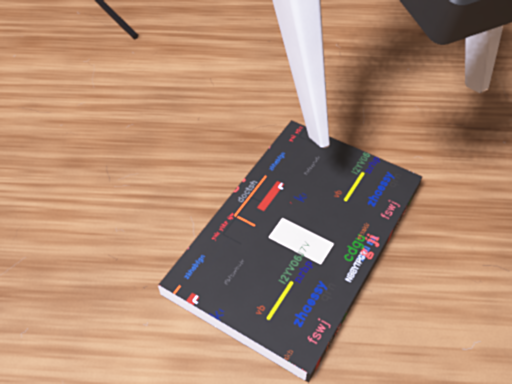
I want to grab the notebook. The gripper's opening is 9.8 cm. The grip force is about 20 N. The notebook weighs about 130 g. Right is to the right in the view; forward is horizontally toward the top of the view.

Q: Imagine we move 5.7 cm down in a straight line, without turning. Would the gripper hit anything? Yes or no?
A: Yes
